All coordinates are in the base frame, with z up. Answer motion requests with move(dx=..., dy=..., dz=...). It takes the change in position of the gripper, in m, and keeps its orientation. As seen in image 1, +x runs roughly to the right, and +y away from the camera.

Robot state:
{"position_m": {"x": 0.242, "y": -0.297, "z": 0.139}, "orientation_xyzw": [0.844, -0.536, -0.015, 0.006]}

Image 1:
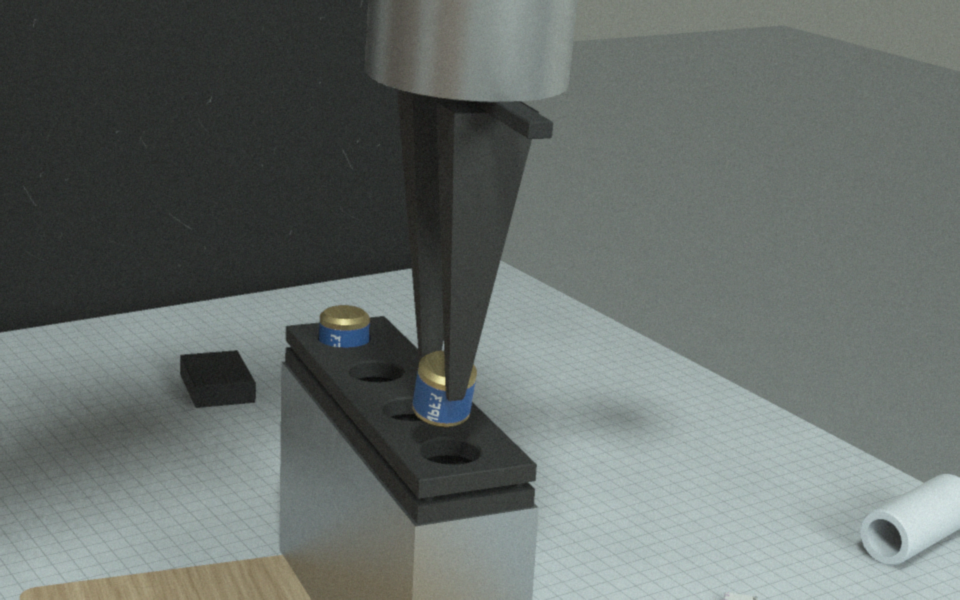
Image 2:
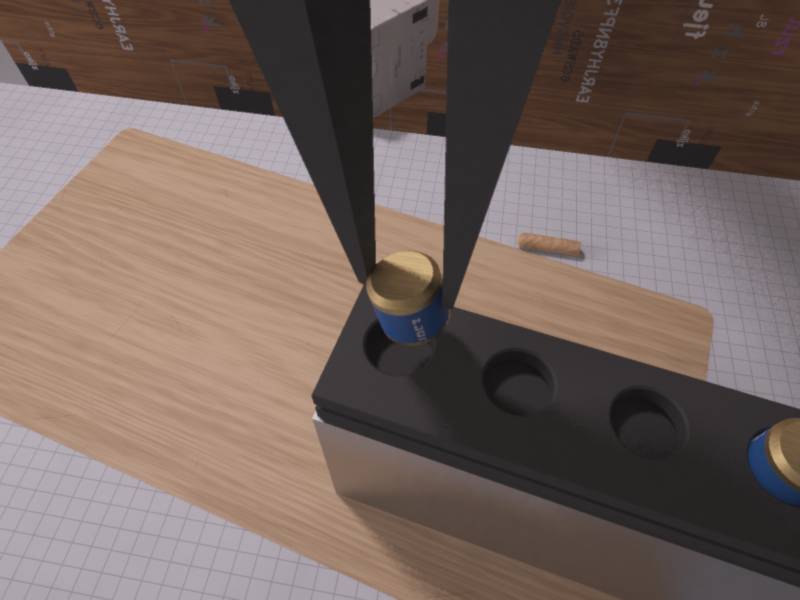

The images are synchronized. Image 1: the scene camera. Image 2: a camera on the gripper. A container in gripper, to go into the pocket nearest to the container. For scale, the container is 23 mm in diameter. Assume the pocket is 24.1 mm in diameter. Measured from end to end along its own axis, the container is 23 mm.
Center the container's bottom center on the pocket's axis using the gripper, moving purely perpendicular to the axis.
move(dx=0.005, dy=-0.003, dz=0.000)
